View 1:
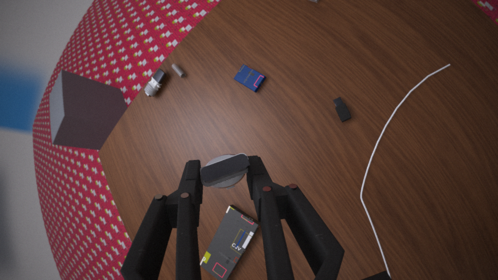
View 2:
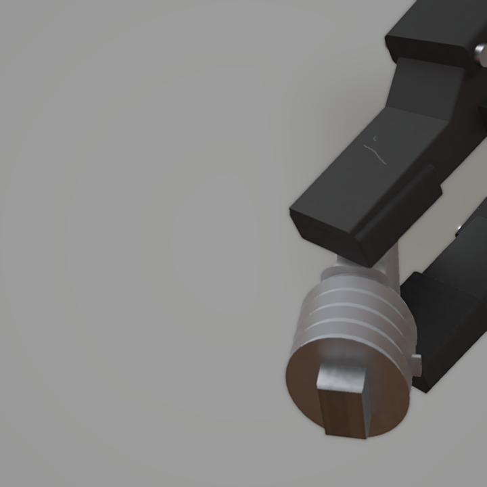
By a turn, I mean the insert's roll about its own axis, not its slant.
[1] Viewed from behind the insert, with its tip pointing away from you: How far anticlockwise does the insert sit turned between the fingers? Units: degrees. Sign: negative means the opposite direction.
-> 15.7
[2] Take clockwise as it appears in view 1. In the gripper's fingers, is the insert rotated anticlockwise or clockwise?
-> Anticlockwise
